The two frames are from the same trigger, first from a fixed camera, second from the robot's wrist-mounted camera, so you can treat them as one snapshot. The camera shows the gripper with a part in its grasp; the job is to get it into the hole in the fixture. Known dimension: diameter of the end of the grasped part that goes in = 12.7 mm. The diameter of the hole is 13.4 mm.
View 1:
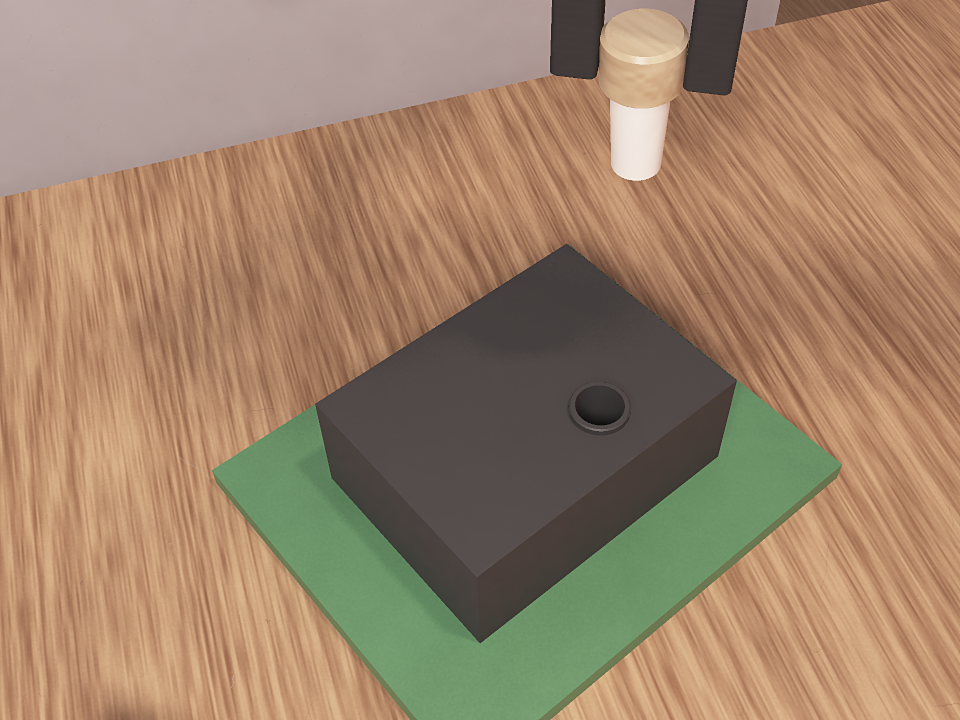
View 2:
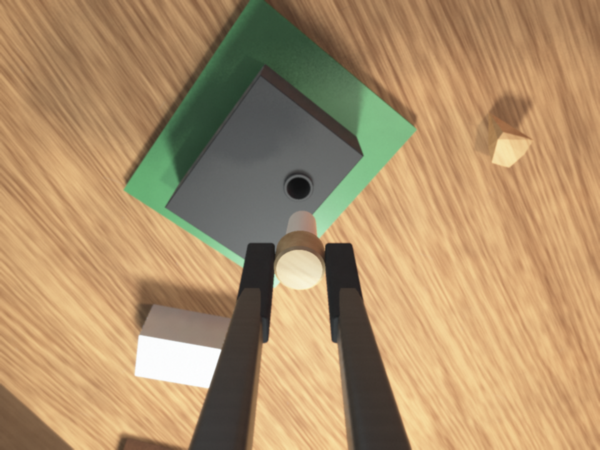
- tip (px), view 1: (636, 163)
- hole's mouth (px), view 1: (599, 405)
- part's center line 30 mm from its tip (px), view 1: (643, 54)
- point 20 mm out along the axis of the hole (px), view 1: (604, 358)
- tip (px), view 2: (302, 223)
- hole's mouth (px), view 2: (298, 188)
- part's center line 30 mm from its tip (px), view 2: (299, 261)
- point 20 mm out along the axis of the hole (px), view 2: (298, 202)
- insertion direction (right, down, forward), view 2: [0.00, -0.44, 0.90]
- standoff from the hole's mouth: 74 mm
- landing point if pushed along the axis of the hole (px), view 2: (301, 164)
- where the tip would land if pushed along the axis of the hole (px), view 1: (613, 365)

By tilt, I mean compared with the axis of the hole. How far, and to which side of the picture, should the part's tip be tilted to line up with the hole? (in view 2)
1.9° to the left

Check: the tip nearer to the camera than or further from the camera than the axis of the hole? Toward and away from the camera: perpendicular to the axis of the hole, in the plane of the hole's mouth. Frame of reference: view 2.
nearer

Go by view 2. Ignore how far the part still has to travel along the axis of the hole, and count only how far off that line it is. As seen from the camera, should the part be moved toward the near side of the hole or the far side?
far

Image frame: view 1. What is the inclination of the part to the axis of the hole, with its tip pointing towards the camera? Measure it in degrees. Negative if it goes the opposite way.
-1.1

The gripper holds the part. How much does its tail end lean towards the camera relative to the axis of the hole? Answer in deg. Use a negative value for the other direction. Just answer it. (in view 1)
1.1
